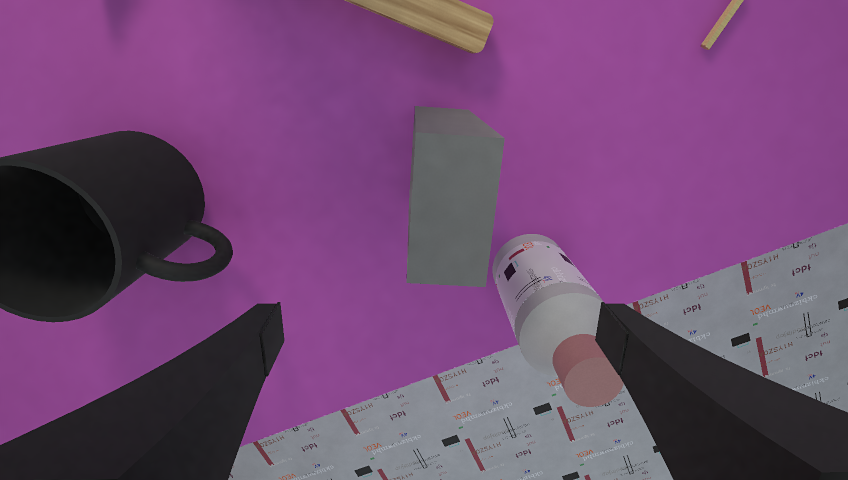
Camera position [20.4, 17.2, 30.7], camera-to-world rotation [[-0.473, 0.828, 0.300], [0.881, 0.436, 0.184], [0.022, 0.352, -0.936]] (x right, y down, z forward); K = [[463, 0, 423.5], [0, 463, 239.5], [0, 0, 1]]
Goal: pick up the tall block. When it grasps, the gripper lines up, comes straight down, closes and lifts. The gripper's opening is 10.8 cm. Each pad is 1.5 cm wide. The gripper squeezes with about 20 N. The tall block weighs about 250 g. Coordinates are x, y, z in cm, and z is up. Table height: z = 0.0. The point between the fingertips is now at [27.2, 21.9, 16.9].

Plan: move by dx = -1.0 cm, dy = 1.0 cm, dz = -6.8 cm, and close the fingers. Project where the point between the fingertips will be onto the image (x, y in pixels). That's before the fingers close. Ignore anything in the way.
[462, 240]

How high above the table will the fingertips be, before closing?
10.0 cm

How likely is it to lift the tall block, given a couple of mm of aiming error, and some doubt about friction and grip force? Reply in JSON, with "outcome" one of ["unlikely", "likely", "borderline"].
{"outcome": "likely"}

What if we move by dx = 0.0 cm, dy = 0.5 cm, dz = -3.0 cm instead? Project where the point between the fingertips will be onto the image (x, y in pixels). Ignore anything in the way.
[448, 288]

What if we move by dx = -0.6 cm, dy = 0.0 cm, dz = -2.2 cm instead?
[445, 279]

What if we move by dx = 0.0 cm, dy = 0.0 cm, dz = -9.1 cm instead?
[431, 232]

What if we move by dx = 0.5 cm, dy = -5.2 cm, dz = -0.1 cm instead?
[295, 268]

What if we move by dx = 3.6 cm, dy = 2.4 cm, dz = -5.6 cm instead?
[441, 338]

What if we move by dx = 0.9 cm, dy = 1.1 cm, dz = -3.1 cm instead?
[450, 310]
